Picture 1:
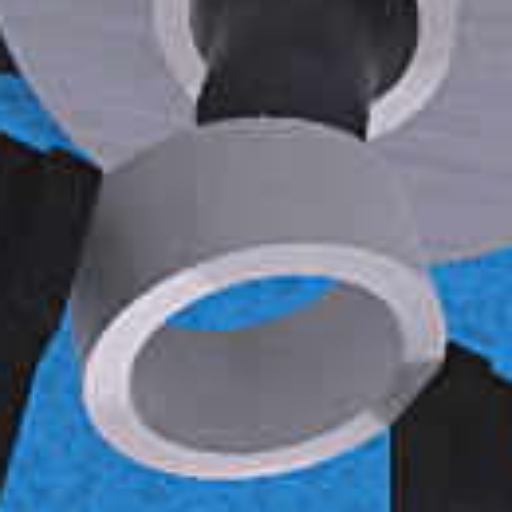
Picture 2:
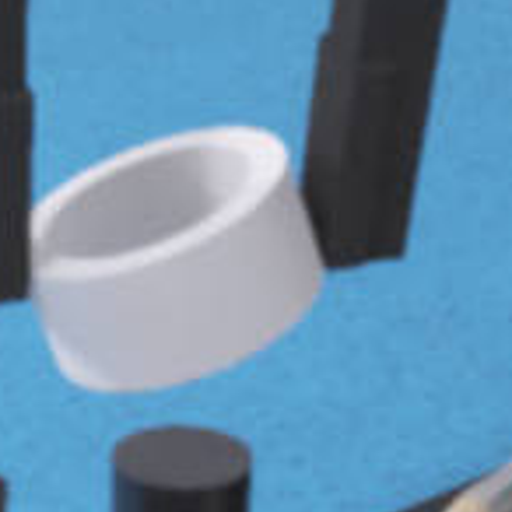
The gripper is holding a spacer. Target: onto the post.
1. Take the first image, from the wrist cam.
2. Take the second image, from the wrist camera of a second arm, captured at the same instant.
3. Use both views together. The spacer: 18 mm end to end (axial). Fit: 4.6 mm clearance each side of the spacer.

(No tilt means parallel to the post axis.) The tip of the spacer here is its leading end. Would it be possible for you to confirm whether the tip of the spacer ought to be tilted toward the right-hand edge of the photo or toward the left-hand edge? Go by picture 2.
It ought to be tilted toward the left-hand edge.

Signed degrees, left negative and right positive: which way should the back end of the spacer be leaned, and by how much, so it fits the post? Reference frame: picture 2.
+20°

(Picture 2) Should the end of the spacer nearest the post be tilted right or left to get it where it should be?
left

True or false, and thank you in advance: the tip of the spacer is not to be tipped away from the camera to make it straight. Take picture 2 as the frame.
True

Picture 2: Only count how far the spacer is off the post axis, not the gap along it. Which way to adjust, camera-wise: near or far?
Near.
